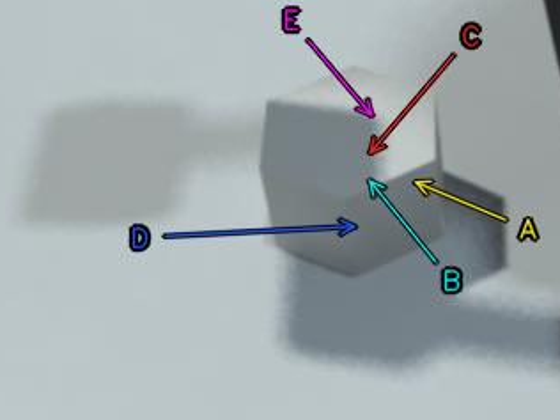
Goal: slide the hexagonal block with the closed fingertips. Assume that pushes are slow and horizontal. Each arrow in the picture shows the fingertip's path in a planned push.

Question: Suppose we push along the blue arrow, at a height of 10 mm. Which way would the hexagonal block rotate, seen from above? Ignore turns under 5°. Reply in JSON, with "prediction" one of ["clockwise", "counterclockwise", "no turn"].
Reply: {"prediction": "counterclockwise"}
